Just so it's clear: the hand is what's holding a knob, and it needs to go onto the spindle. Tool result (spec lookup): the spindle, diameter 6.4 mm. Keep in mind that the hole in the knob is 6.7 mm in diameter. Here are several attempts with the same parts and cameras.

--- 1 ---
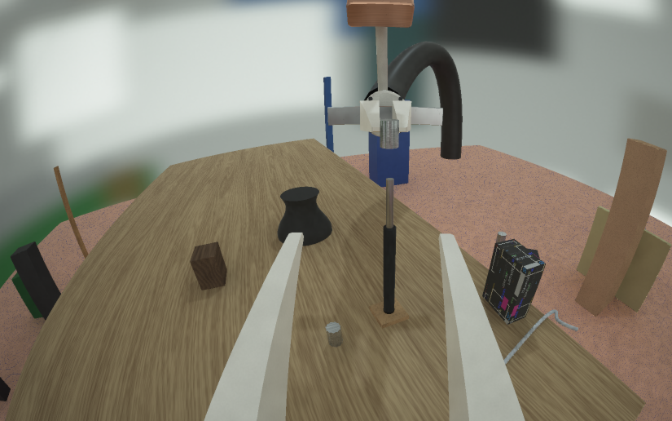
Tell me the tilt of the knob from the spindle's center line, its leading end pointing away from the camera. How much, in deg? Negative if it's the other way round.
1

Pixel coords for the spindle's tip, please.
(390,179)

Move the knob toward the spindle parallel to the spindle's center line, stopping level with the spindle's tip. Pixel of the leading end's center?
(389,178)

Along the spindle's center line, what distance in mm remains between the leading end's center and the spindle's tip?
26.8 mm

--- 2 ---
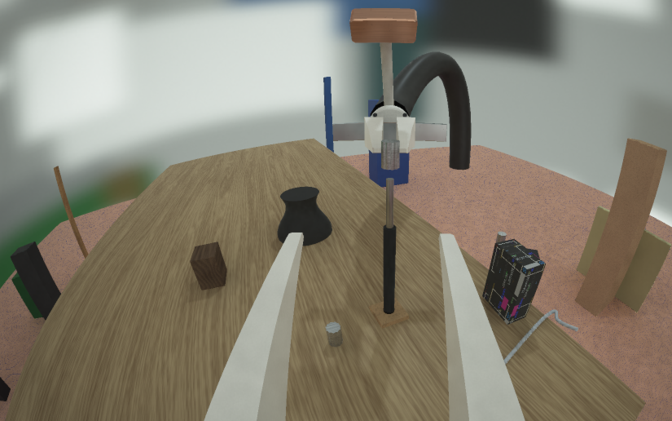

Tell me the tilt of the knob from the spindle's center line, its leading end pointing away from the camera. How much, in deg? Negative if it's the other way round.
0

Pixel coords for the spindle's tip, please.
(390,179)

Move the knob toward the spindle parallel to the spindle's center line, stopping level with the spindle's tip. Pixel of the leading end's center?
(390,178)

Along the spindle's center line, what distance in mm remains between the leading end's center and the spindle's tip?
10.0 mm

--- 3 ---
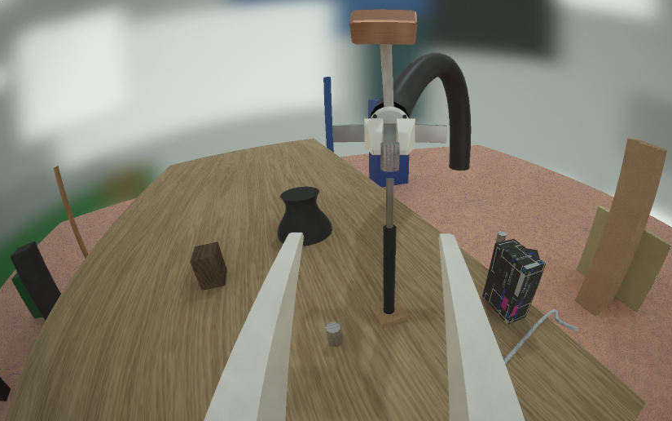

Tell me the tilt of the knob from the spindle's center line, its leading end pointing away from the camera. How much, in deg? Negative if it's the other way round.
0

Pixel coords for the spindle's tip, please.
(390,179)

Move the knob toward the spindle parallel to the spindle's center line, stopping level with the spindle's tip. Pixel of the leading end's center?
(390,179)

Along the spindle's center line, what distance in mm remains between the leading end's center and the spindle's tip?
8.3 mm

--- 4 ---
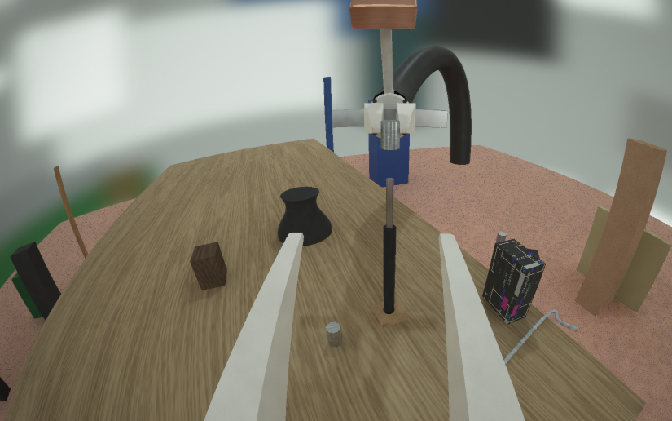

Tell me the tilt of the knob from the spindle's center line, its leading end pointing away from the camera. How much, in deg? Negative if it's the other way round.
0

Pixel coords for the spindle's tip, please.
(390,179)

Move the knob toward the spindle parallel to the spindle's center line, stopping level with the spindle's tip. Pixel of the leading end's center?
(390,179)

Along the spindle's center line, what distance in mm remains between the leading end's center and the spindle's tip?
26.2 mm

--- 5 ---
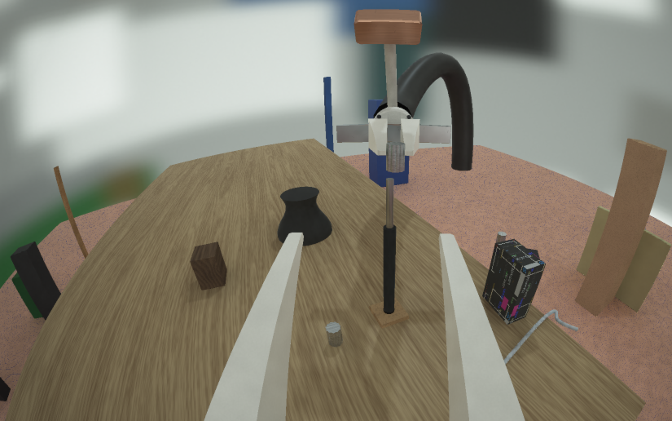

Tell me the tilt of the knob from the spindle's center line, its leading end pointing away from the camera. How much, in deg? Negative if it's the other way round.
0

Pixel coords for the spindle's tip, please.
(390,179)

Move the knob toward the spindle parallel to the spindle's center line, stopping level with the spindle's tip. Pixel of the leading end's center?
(395,179)

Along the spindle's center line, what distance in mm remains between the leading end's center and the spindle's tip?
8.2 mm

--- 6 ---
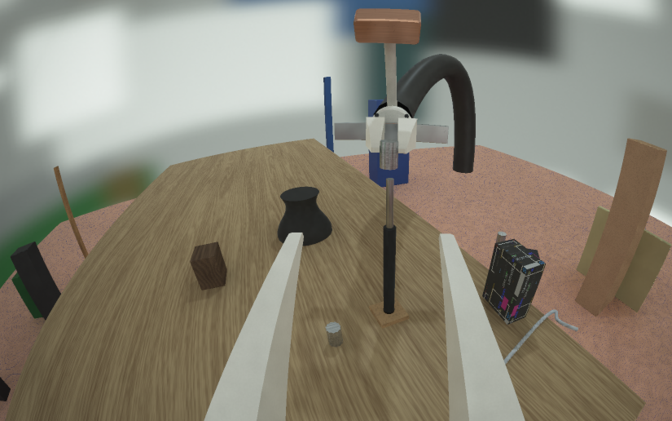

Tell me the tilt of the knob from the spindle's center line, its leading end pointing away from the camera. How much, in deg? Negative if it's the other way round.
0

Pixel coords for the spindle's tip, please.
(390,179)

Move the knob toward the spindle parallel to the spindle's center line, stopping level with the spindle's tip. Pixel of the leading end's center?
(388,178)

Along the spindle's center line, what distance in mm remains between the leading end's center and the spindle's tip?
9.8 mm

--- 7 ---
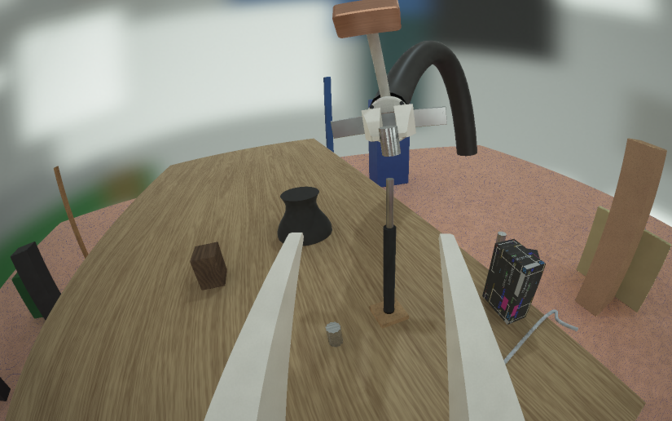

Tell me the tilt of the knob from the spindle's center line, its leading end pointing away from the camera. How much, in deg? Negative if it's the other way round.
0

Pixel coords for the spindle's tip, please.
(390,179)

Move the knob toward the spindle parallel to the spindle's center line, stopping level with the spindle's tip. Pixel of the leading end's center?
(391,179)

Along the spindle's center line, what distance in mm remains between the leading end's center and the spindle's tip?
21.5 mm

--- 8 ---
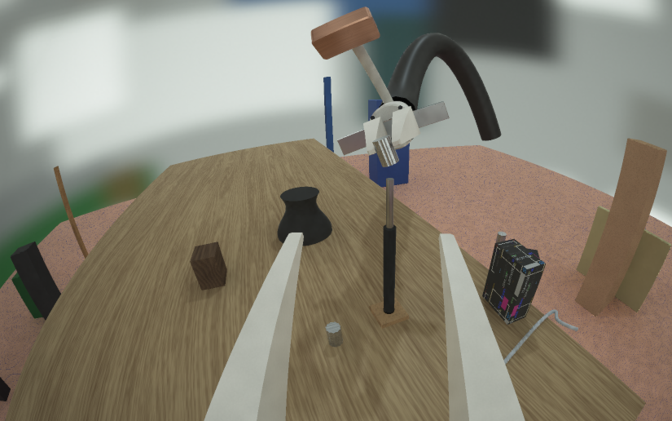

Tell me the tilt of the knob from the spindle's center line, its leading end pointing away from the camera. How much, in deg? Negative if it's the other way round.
0

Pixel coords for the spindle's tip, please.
(390,179)

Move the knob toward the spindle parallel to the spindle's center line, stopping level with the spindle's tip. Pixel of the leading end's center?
(390,178)

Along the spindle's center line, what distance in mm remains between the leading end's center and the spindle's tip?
13.0 mm
